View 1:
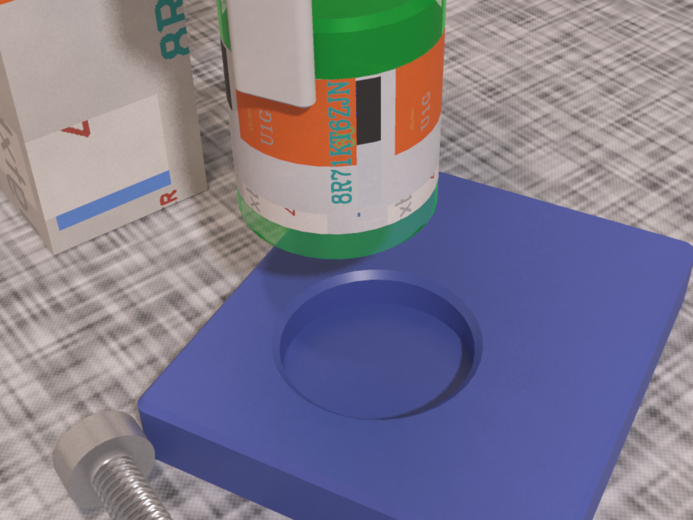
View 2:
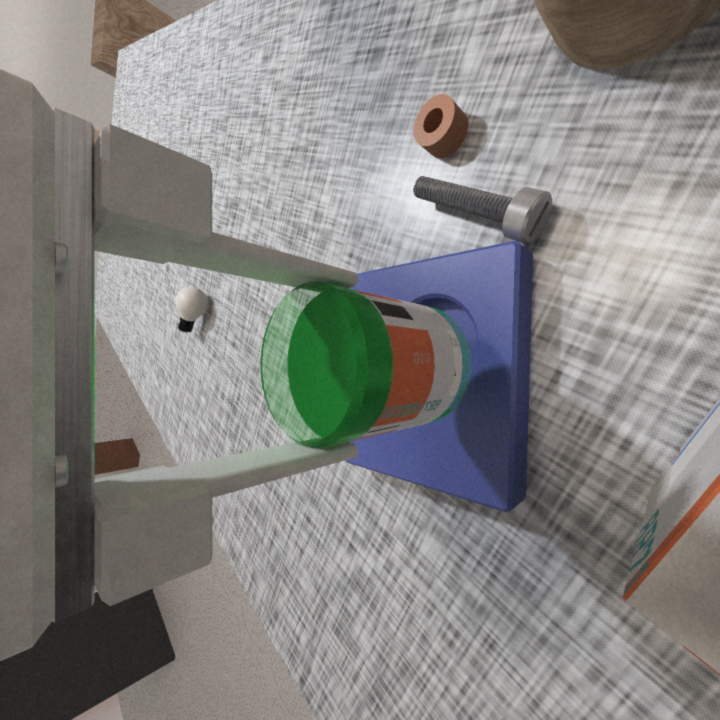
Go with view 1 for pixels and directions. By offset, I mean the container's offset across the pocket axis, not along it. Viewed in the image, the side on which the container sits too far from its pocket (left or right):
Left

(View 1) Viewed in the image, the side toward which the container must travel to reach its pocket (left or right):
Right

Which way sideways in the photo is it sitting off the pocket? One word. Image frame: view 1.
left

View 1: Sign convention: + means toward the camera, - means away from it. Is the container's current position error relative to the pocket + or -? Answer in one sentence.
The error is -.
